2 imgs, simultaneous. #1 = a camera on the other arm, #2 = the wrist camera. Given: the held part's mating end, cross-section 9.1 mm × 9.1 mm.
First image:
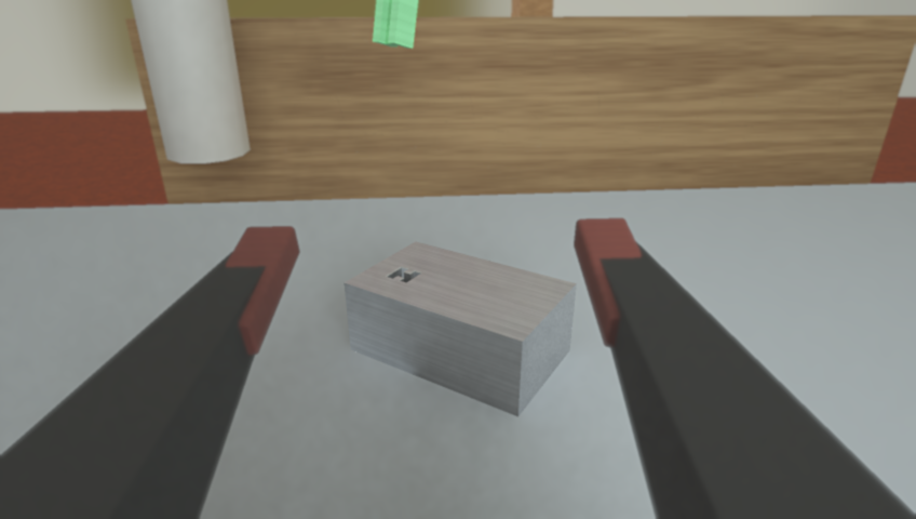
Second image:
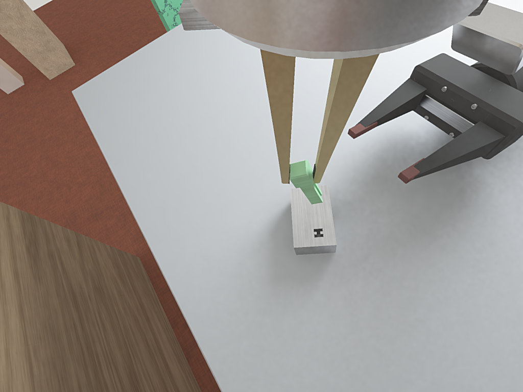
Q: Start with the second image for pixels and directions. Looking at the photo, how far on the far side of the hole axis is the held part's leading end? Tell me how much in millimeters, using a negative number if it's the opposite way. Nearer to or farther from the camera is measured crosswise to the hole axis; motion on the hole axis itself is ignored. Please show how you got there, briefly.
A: The second image: lower end at [316, 198], hole at [318, 232]
The first image: lower end at [392, 44], hole at [403, 274]
Let g be the gap along the axis, d the offset away from the second image's camera, and s the offset to the right in the second image
s ≈ 0.2 mm
In the second image it looks 27.5 mm out along the axis: 0.33 g + 0.94 d = 27.5
In the first image it looks 73.4 mm out along the axis: 0.89 g - 0.3 d - 0.34 s = 73.4
Solving: g = 82.6 mm, d = 0.2 mm
Answer: 0.2
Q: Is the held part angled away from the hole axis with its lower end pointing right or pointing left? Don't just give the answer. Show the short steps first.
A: Lower end at [316, 198]
30 mm back along its center line: [305, 180]
If it were straight, that would be at [315, 179]
The difference has a component of 10.4 px left
At about 1.43 px/mm, that's 10.4 / 1.43 = 7.3 mm
Its upper end leans asin(7.3 / 30) = 14° that way, so its lower end points right
Answer: Right
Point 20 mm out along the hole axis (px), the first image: [401, 225]
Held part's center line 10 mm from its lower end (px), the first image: [396, 11]
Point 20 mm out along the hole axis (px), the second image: [318, 226]
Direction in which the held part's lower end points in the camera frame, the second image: [0.44, 0.43, 0.79]
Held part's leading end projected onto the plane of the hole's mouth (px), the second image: [318, 232]
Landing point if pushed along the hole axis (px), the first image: [403, 274]
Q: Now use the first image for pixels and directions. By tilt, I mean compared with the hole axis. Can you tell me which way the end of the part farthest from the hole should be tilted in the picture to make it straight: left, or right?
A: Left
